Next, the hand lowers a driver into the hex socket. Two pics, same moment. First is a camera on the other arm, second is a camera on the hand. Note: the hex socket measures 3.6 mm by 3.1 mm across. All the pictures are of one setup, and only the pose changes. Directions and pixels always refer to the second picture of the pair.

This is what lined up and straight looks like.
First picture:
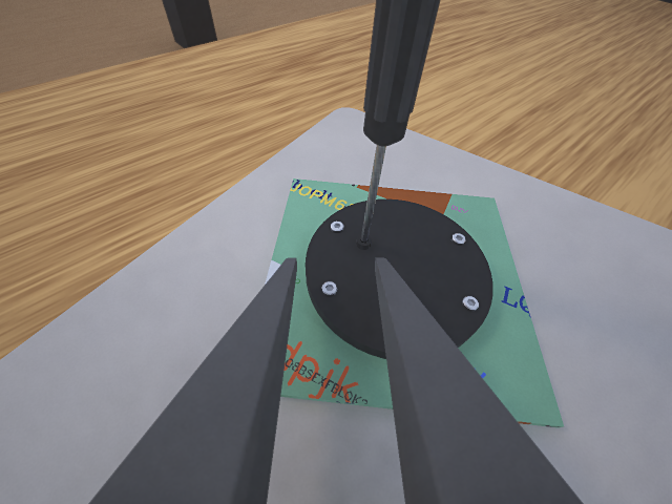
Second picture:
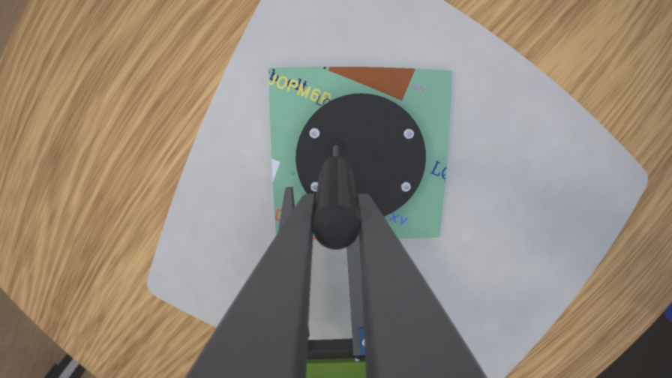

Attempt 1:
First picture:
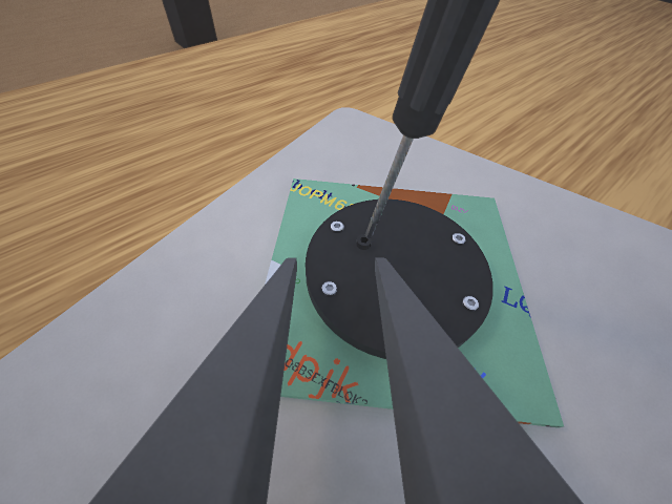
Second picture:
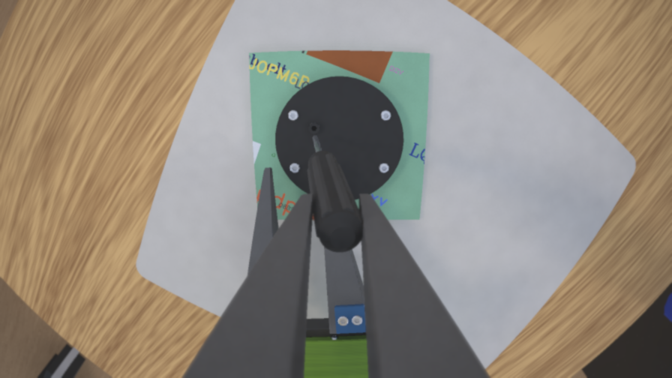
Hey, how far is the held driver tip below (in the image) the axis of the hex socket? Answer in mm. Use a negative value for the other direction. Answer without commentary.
4

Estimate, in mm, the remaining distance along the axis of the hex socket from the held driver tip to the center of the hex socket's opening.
8 mm
